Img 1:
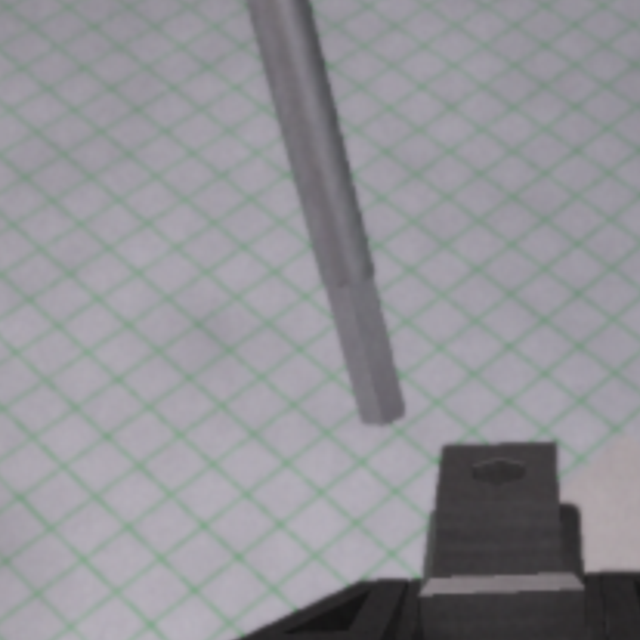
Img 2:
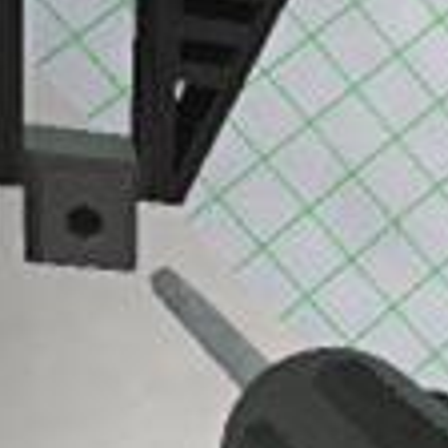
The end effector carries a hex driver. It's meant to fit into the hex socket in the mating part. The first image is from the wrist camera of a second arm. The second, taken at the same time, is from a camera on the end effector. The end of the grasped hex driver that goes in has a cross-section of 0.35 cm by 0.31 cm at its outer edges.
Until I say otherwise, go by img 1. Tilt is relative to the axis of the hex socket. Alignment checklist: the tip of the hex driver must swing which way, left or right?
left
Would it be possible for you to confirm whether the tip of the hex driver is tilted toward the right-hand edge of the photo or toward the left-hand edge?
It is tilted toward the right-hand edge.
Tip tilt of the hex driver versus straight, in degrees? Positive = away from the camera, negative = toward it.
+2°
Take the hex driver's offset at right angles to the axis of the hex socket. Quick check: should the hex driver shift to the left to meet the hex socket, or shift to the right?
It should shift to the right.
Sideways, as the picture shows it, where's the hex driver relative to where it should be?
Too far left
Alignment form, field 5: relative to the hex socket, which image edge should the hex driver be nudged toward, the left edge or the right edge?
Right edge
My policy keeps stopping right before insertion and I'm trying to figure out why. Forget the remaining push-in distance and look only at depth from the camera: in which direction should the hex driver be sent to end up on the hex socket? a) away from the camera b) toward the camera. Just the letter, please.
b
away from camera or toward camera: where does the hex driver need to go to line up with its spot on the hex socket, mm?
toward camera, 5.4 mm
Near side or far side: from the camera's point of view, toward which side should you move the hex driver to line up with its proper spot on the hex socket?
Near side
